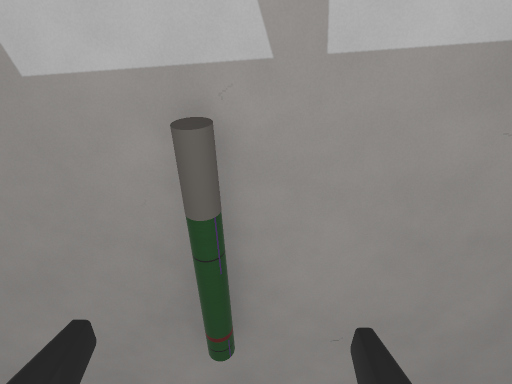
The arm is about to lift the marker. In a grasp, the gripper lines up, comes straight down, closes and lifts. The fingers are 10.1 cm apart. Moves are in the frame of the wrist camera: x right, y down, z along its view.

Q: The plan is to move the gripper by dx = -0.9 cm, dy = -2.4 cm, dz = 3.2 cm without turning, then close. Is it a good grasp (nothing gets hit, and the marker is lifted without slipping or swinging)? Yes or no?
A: Yes

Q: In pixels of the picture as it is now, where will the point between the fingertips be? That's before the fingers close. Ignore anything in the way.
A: (211, 257)

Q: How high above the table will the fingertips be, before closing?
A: 0.8 cm

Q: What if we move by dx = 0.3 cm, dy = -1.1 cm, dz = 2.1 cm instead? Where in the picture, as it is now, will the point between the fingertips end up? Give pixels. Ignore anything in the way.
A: (233, 289)

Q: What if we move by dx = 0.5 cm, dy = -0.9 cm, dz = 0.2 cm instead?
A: (236, 310)

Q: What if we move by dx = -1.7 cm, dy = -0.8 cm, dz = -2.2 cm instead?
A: (163, 339)

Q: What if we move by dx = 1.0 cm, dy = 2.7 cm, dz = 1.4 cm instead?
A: (250, 383)

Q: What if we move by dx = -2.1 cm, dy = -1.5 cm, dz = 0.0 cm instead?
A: (169, 296)

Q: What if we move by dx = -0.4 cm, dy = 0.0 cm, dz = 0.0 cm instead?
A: (212, 334)
